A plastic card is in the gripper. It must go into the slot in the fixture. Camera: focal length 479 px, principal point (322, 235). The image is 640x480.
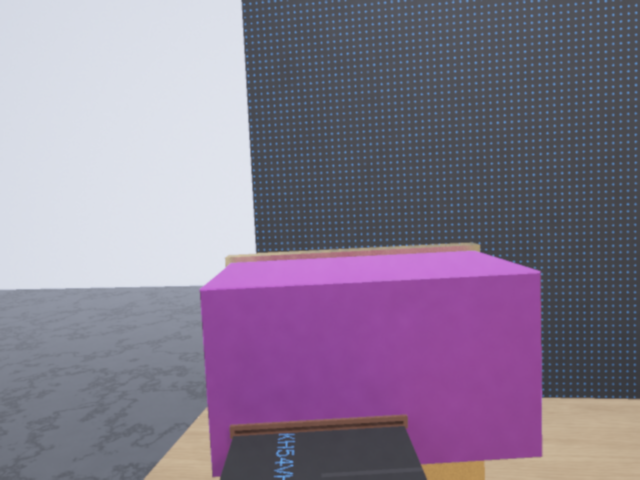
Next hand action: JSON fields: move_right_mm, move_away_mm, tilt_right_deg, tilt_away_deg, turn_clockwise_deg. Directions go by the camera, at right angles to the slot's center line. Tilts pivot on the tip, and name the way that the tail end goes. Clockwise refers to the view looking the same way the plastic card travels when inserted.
{"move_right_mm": 0.1, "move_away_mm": 0.0, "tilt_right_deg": 0, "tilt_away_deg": 0, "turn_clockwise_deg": 0}
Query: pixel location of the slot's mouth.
(319, 427)
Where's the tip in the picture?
(319, 432)
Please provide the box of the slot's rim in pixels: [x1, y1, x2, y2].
[237, 420, 400, 434]
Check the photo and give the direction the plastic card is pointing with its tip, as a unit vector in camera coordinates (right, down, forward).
[-0.03, -0.08, 1.00]
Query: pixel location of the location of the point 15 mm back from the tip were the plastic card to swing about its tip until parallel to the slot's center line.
(320, 457)
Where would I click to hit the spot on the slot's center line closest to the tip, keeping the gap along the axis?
(319, 432)
